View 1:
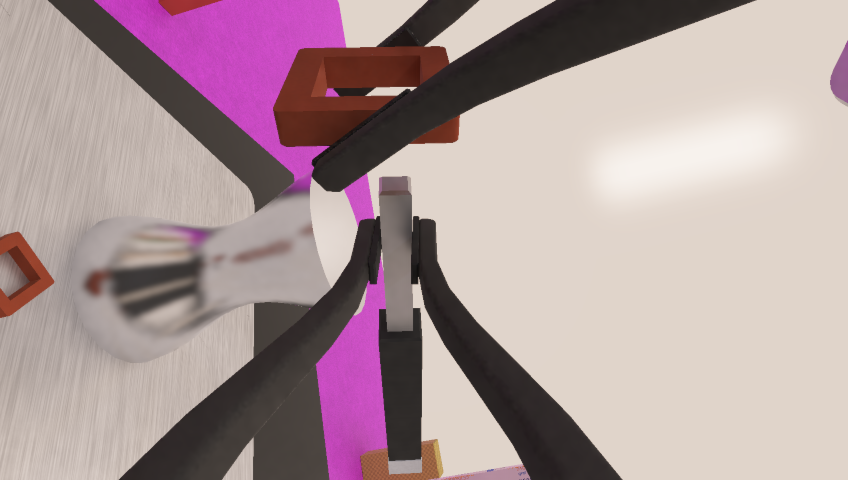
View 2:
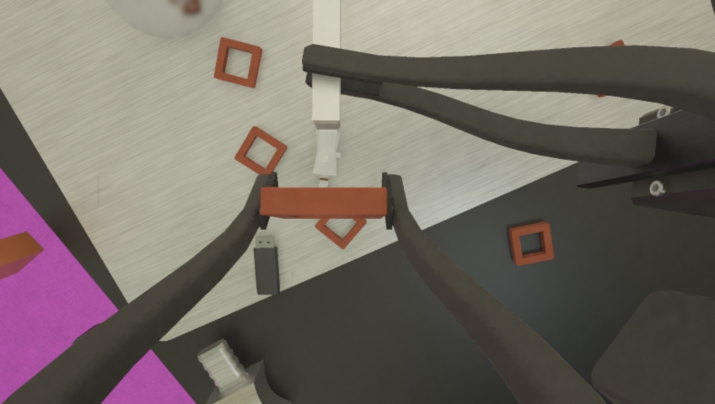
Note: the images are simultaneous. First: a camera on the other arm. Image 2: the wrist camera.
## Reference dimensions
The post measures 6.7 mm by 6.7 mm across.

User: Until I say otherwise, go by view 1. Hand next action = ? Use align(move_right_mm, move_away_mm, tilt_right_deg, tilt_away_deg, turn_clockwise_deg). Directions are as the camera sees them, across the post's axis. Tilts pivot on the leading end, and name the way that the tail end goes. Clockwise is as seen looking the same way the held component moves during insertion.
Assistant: align(3.6, 0.1, 0, 0, 0)
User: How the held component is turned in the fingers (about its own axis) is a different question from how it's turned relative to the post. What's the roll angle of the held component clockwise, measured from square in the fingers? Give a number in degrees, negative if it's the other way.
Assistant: -1.3
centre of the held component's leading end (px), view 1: x=372, y=107
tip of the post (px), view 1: x=394, y=183
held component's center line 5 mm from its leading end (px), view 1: x=370, y=80
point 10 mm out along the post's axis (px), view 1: x=393, y=139
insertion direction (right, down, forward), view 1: [-0.01, 0.77, 0.64]
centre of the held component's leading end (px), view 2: x=328, y=193
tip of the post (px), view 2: x=326, y=126
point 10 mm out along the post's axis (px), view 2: x=326, y=165
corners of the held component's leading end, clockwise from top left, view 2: x=259, y=187, x=387, y=187, x=380, y=198, x=283, y=198
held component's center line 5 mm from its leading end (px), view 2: x=328, y=212
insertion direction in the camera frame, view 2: [0.00, -1.00, 0.08]
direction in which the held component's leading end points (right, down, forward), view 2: [0.00, -1.00, 0.08]
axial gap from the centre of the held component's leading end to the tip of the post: 16.8 mm
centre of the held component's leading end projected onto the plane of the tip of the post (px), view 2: x=328, y=130
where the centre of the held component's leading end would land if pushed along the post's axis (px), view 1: x=377, y=184
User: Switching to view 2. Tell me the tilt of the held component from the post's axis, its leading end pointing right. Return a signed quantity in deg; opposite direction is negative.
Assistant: -0.1
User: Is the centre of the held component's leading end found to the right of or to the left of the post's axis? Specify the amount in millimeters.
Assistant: 0.5 mm right
